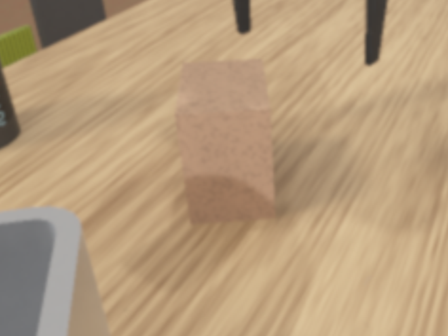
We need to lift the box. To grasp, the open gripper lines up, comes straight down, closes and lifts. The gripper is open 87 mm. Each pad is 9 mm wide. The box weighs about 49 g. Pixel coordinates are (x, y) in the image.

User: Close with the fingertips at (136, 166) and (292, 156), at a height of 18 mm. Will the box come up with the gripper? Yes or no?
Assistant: Yes
